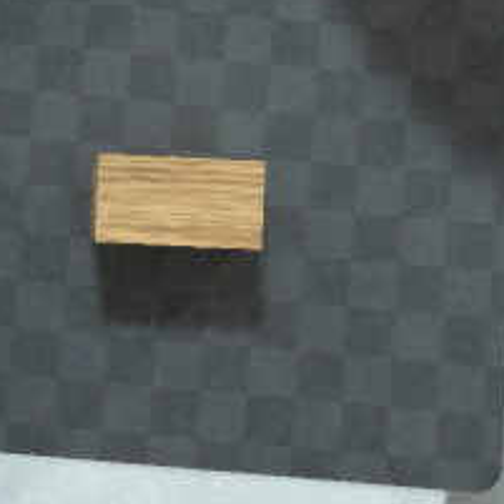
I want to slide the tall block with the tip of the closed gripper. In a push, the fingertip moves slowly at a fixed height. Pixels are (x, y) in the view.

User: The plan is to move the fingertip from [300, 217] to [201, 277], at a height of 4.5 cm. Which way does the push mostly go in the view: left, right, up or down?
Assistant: left

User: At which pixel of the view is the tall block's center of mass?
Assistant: [173, 199]

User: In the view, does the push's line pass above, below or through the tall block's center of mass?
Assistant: Below it

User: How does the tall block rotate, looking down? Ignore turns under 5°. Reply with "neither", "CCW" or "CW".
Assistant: CW
